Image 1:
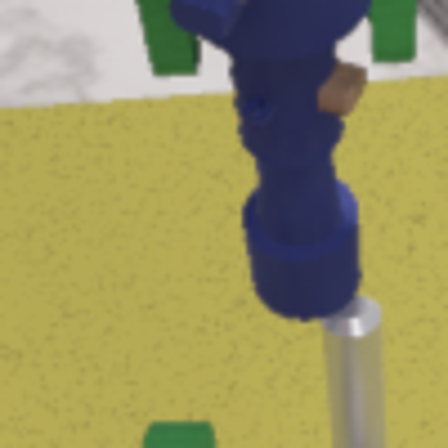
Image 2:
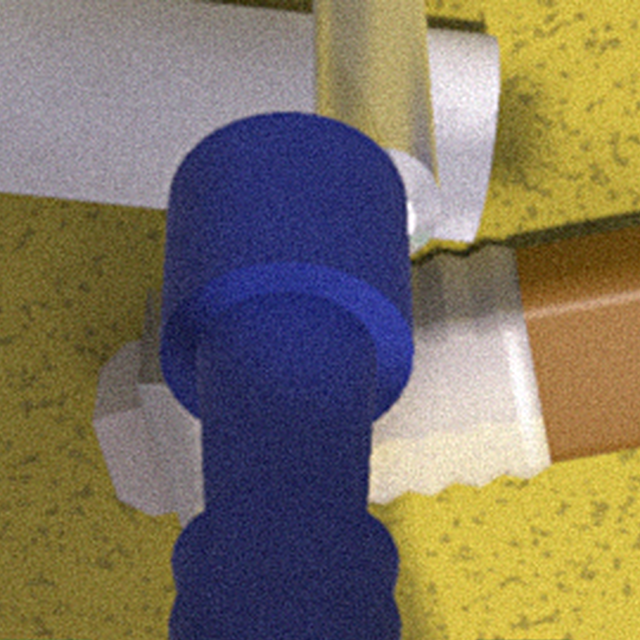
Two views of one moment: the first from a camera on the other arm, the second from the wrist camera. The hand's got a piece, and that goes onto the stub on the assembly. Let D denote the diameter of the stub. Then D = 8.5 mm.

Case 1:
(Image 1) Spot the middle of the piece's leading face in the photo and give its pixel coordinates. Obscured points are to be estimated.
(307, 277)
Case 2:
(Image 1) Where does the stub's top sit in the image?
(350, 306)
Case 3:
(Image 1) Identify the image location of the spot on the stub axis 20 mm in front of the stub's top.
(342, 189)
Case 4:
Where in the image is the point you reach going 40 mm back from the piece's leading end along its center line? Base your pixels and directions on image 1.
(284, 63)
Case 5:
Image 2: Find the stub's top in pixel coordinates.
(376, 220)
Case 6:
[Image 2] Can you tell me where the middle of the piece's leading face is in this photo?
(288, 205)
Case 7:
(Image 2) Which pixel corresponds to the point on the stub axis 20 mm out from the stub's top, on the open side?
(382, 388)
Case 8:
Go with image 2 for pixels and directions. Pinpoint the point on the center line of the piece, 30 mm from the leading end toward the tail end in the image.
(285, 569)
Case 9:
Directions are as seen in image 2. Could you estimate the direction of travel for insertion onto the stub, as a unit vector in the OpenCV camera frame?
[0.00, -0.65, 0.76]
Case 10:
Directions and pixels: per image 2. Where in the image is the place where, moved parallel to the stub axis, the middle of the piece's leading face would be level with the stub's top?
(288, 181)
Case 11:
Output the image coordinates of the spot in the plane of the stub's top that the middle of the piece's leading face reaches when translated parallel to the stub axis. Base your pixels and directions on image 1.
(308, 294)
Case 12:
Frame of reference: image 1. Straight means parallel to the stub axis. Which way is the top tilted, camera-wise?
Toward the camera.
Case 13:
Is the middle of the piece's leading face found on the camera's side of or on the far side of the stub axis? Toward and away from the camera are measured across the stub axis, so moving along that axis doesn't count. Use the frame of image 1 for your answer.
far side
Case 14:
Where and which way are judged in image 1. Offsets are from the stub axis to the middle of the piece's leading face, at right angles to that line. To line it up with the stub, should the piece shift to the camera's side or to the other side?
the camera's side
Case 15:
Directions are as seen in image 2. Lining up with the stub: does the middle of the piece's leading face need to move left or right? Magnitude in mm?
right, 6 mm
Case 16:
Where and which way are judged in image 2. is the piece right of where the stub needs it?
no
